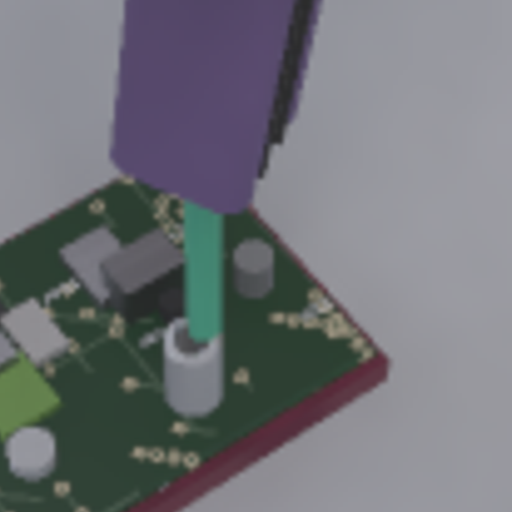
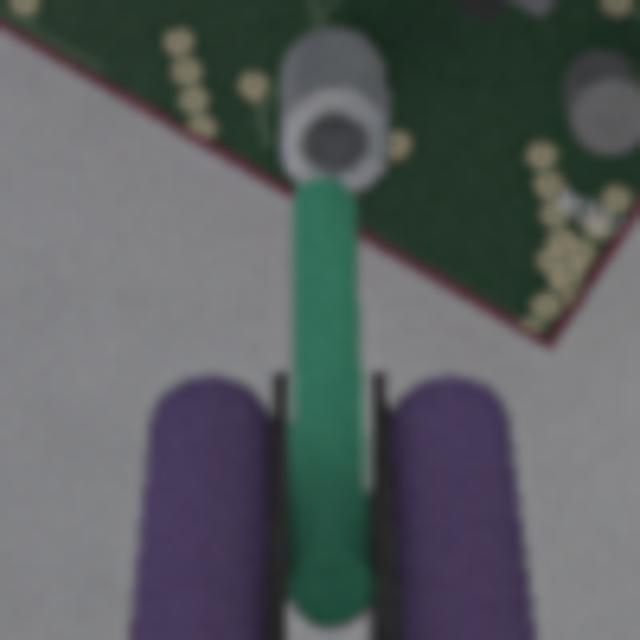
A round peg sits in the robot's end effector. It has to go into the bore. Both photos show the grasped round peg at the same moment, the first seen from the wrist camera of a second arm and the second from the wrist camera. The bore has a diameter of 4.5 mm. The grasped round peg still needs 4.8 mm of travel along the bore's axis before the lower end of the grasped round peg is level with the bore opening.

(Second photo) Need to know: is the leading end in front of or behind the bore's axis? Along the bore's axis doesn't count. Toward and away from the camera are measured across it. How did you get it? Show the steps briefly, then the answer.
The second photo: leading end at (323, 202), bore at (335, 144)
The first photo: leading end at (204, 329), bore at (191, 338)
Let g be the gap along the axis, d the offset away from the second photo's camera, and s the offset to the right in the second photo
s ≈ -0.9 mm
In the second photo it looks 3.7 mm out along the axis: 0.36 g + 0.93 d + 0.01 s = 3.7
In the first photo it looks 1.2 mm out along the axis: 0.54 g - 0.34 d + 0.77 s = 1.2
Solving: g = 4.8 mm, d = 2.1 mm
Answer: Behind
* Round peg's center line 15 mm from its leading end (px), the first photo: (202, 261)
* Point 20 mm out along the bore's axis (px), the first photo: (188, 249)
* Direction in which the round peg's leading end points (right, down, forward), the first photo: [0.01, 0.58, 0.82]
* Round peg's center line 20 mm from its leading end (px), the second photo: (326, 333)
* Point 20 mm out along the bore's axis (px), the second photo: (339, 265)
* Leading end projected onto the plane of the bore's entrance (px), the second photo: (323, 175)
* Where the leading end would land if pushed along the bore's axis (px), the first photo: (204, 349)

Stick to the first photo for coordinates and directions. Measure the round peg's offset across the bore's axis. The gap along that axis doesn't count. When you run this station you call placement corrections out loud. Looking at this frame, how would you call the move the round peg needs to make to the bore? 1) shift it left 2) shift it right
1

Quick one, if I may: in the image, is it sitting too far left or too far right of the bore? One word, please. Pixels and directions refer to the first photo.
right
